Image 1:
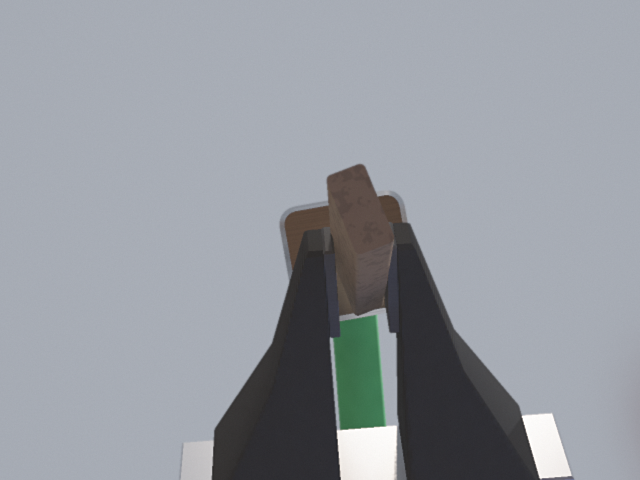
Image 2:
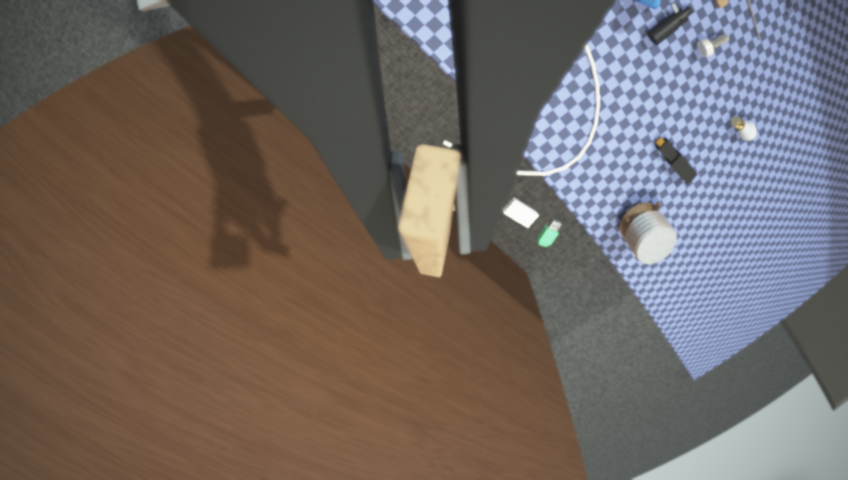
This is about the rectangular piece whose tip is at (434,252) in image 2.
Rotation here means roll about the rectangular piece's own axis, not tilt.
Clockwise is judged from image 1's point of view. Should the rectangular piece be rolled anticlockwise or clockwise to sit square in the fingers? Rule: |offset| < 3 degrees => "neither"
Clockwise
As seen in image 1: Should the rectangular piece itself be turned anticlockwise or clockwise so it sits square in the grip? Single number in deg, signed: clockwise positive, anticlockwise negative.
17
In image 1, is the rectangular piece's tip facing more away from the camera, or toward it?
Toward
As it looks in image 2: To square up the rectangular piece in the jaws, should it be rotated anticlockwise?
Yes
